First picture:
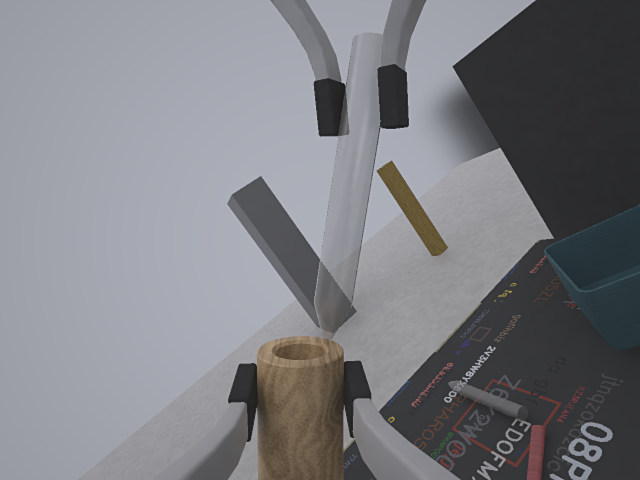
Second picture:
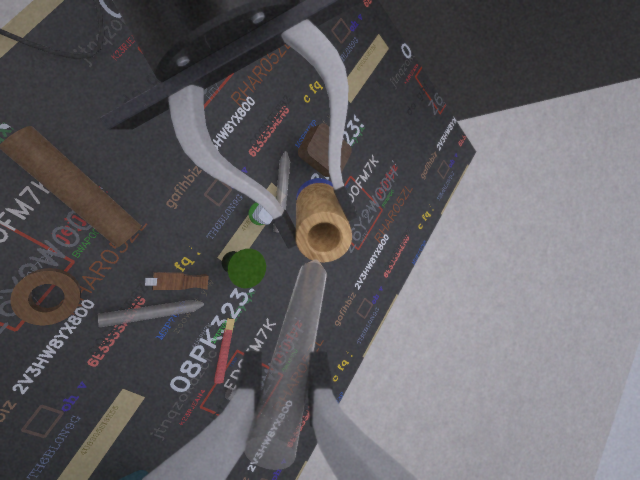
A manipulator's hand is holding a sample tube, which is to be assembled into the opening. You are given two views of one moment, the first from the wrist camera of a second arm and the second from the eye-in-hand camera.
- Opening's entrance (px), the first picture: [300, 349]
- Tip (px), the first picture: [327, 337]
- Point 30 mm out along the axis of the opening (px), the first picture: [300, 255]
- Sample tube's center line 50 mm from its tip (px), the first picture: [349, 195]
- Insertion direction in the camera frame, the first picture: [0.00, 1.00, 0.04]
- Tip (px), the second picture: [315, 262]
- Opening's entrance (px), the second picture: [324, 238]
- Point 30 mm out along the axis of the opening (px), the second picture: [329, 271]
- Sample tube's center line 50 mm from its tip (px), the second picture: [300, 327]
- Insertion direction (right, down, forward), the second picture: [-0.06, -0.45, 0.89]
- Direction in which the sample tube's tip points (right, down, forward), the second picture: [0.11, -0.43, 0.89]
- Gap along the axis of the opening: 0.4 mm
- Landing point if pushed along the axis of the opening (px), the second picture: [315, 261]
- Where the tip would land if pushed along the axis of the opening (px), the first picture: [327, 338]

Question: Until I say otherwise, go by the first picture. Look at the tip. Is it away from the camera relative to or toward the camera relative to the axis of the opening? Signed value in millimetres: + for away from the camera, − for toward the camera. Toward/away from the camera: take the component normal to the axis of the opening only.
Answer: 10.4

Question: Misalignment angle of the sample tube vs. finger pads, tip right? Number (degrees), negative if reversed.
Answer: -10

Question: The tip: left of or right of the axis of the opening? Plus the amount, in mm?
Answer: Right, 9.1 mm

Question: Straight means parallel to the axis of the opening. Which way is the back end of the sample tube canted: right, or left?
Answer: It's canted right.

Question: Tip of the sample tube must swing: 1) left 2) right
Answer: 2

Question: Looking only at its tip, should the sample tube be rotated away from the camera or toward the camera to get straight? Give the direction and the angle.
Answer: Toward the camera, 5°

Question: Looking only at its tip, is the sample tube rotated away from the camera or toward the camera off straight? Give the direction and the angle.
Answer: Away from the camera, 5°

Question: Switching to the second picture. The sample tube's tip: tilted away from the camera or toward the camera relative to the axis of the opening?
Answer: Away
